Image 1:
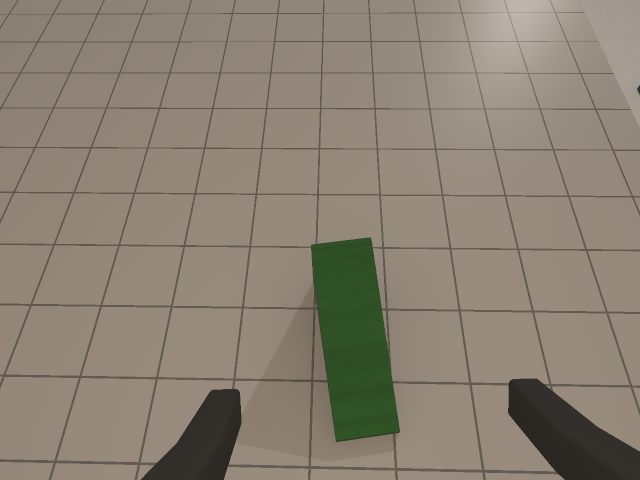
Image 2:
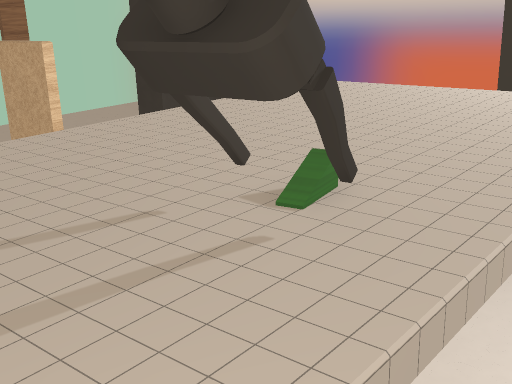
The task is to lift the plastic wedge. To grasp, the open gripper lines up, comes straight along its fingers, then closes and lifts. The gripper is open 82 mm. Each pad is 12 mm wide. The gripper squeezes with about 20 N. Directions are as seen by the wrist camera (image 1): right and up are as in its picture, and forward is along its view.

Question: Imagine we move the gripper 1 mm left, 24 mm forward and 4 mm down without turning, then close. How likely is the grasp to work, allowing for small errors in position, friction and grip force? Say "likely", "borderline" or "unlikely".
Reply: borderline
